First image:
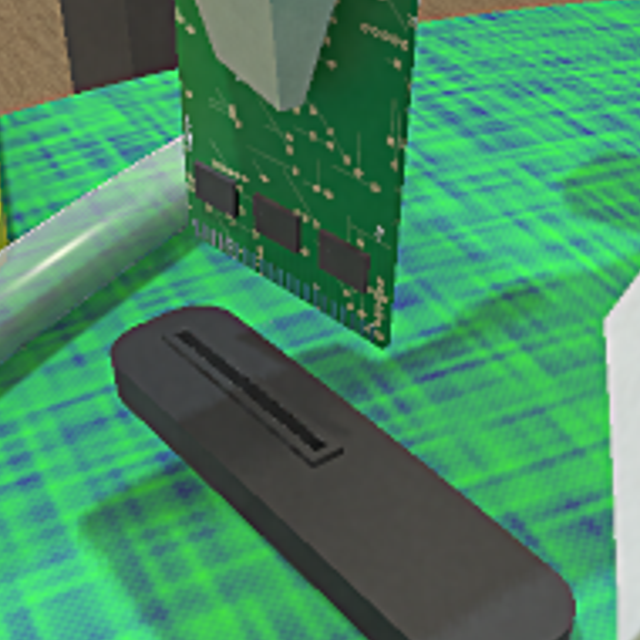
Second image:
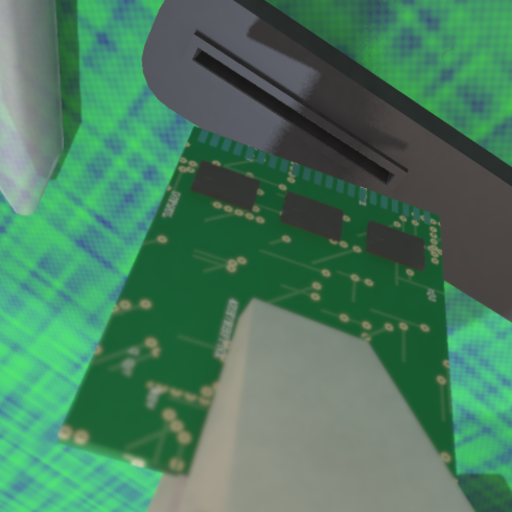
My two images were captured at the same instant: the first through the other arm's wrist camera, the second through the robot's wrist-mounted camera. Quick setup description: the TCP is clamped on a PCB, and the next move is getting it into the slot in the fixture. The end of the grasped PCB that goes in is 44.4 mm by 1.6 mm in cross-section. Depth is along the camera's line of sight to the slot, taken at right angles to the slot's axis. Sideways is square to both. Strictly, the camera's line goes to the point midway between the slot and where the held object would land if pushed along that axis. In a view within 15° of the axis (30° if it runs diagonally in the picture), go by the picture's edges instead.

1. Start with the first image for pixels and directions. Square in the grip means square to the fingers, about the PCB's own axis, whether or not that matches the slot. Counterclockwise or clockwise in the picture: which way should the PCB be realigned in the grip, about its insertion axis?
clockwise
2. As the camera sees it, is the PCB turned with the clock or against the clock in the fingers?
against
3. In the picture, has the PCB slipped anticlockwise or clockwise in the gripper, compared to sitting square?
anticlockwise
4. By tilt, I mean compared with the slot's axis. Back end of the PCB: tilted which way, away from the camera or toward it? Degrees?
Toward the camera, 7.0°
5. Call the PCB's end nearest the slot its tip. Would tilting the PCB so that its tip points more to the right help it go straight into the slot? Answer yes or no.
yes
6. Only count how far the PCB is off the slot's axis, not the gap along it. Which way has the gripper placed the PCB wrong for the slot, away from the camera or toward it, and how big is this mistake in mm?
Toward the camera, 4 mm.
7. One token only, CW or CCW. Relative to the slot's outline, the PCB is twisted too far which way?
CCW
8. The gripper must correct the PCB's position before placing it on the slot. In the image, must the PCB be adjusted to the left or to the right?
To the left
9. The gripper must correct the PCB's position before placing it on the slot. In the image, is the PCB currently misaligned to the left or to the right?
To the right
